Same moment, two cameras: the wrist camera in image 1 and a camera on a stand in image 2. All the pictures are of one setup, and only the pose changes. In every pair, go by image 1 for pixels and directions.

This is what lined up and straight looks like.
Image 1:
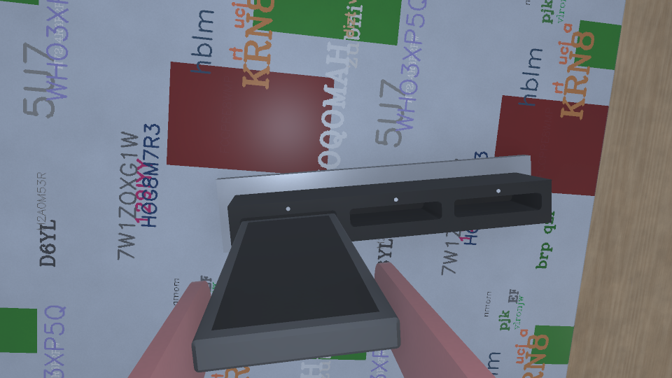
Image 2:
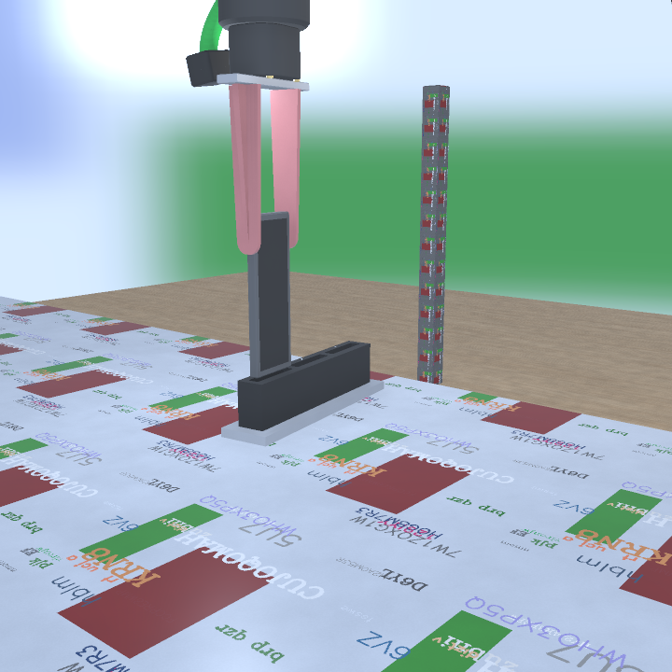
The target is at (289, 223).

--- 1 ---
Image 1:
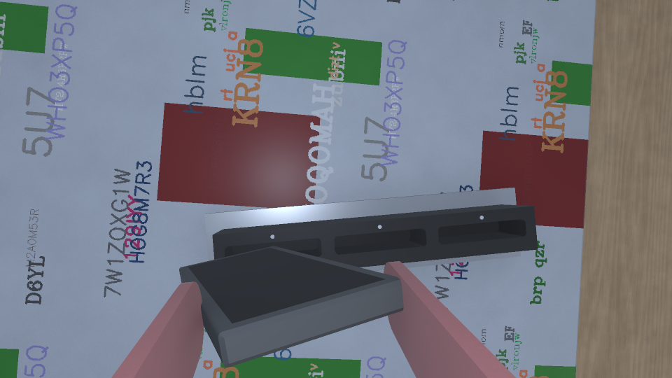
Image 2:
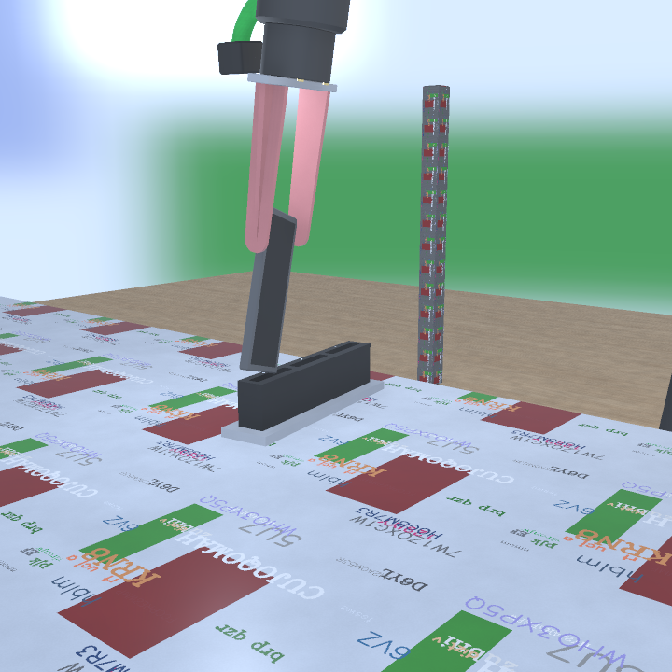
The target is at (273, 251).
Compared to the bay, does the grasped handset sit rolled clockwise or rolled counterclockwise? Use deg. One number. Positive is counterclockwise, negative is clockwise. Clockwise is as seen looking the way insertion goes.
6
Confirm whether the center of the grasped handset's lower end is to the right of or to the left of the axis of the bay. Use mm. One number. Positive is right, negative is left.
-20.7
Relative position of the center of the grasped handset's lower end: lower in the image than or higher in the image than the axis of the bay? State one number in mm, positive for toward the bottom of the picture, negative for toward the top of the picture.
4.7
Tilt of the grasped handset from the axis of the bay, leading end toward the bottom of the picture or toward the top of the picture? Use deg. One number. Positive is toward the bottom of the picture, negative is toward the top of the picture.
2

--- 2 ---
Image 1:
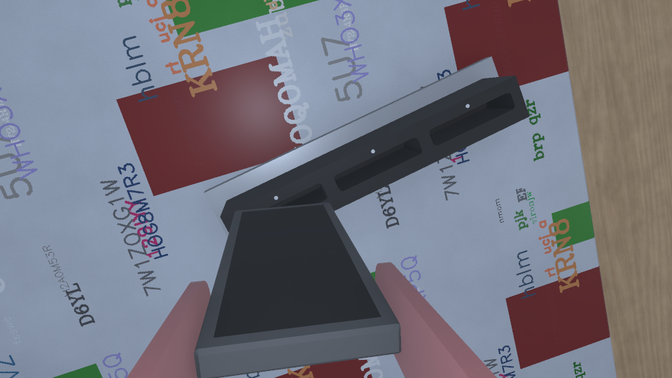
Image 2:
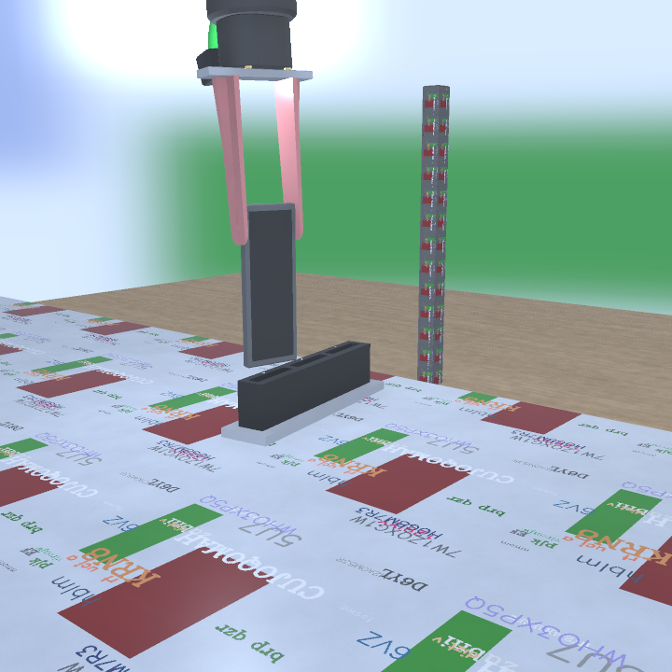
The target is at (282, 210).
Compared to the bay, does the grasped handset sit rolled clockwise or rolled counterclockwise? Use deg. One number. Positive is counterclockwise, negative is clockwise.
-21
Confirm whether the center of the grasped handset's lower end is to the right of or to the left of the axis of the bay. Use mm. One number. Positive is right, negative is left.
0.2
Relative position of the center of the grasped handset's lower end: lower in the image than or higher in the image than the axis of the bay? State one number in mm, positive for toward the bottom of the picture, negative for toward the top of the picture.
-0.8
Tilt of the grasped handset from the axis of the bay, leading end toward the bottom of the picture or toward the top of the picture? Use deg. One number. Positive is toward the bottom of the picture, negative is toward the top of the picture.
0

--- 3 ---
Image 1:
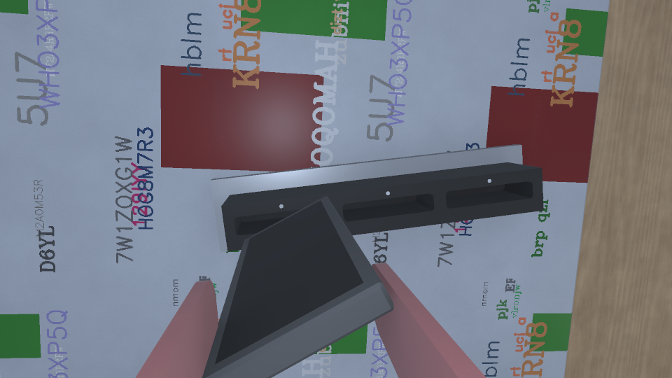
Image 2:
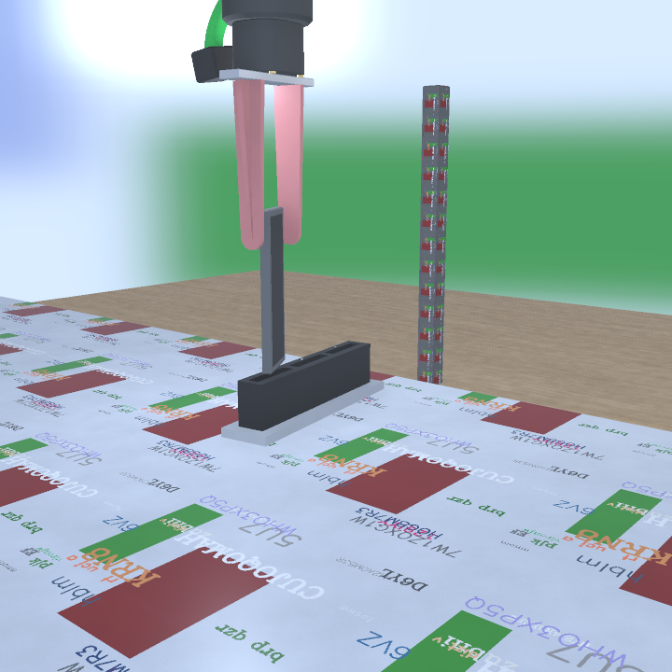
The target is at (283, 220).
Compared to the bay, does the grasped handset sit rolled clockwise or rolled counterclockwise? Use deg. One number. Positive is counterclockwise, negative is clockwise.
22
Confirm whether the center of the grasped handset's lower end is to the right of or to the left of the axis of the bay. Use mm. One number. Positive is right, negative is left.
2.8
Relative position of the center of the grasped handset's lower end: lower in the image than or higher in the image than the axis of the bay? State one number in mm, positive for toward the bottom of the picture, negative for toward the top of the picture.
0.6
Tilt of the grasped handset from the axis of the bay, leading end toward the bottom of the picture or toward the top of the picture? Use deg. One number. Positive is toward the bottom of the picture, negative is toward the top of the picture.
0

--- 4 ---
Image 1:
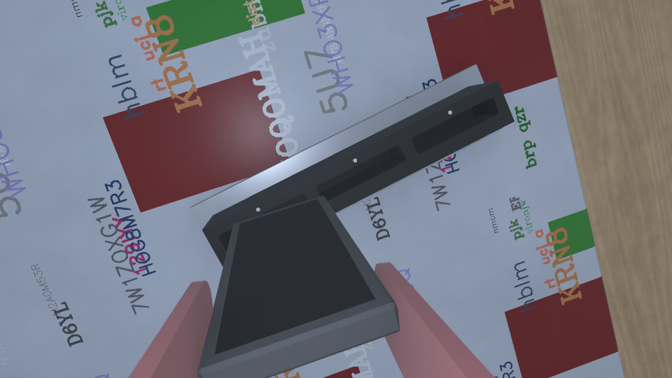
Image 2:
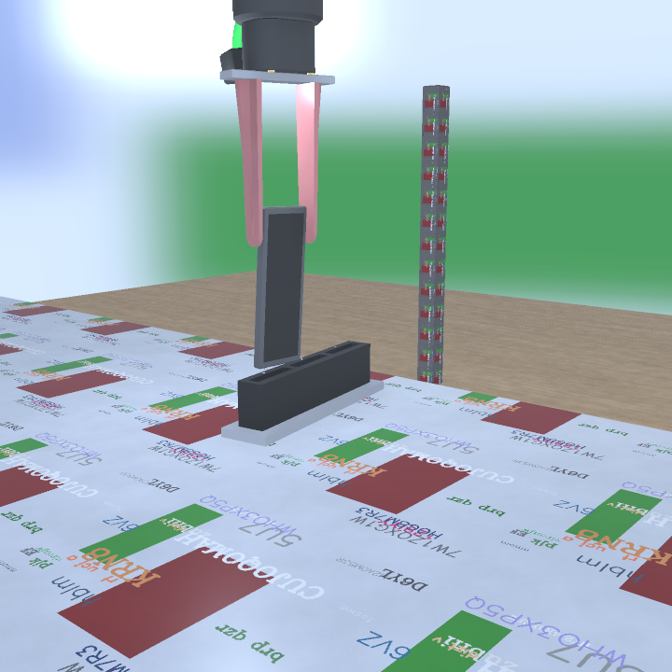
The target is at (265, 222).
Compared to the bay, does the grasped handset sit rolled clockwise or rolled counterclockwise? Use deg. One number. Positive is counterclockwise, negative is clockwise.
-10
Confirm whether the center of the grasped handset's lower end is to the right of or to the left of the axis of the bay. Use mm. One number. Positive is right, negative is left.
8.0
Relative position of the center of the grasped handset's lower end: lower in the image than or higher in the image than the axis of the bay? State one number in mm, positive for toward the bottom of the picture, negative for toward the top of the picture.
-4.5
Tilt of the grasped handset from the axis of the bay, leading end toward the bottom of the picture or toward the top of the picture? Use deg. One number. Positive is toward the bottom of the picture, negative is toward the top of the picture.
-2
